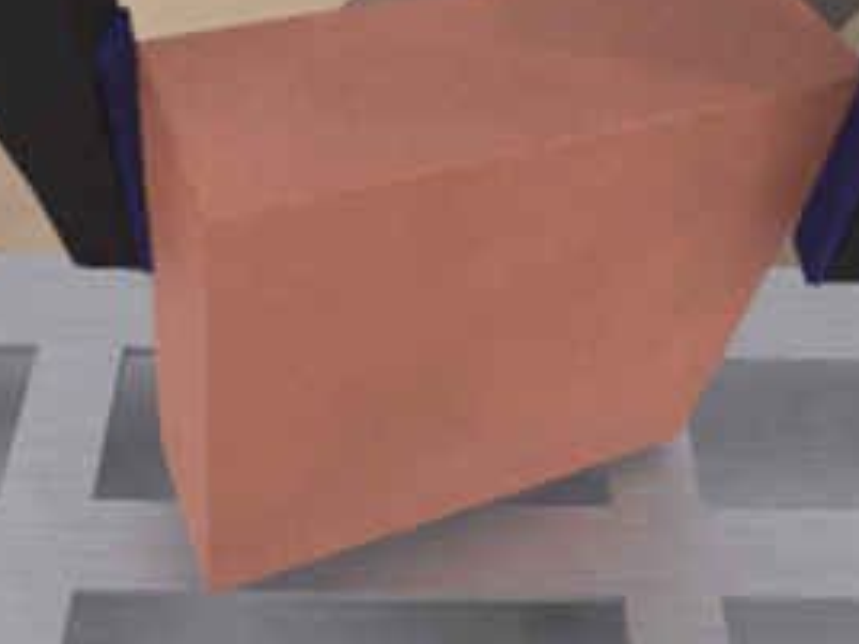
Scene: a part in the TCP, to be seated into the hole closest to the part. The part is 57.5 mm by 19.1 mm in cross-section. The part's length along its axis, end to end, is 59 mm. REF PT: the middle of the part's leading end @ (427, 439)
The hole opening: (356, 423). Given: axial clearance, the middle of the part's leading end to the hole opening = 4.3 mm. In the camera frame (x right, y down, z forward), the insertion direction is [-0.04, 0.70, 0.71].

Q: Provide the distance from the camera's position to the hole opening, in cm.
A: 14.5 cm
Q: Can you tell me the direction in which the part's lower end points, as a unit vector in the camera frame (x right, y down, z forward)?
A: [-0.12, 0.69, 0.72]
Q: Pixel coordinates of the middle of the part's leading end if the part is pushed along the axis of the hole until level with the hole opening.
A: (426, 458)
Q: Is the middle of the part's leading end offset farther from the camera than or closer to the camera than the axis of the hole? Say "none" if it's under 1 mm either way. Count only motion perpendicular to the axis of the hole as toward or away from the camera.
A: Closer
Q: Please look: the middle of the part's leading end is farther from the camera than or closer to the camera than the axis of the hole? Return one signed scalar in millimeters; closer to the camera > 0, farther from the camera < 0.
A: 4.6
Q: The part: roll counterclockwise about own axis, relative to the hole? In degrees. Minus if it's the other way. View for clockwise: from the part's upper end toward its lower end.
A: 23
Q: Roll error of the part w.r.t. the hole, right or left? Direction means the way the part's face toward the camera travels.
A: Right
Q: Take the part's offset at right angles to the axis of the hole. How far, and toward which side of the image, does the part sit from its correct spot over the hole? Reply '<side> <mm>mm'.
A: right 8.5mm
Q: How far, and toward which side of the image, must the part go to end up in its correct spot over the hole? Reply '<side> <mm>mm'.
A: left 8.5mm
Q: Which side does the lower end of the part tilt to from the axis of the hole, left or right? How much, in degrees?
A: Left, 5°
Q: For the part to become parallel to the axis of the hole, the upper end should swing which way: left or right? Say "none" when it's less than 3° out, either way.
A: Left
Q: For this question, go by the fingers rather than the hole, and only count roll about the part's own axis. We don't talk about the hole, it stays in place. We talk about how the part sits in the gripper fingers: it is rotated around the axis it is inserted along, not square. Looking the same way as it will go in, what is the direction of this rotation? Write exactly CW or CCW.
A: CCW
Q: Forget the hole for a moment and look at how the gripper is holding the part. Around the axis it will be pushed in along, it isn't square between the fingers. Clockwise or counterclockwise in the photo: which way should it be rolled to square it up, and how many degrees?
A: clockwise, 23 degrees
